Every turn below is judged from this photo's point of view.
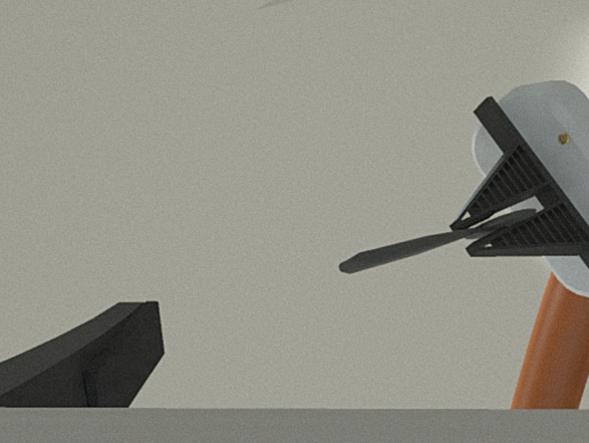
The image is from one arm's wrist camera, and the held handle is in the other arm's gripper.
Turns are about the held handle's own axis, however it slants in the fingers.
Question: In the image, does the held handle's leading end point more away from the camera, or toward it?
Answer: toward
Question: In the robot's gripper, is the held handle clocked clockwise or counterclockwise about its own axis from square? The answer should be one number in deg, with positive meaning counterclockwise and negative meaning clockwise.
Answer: -12
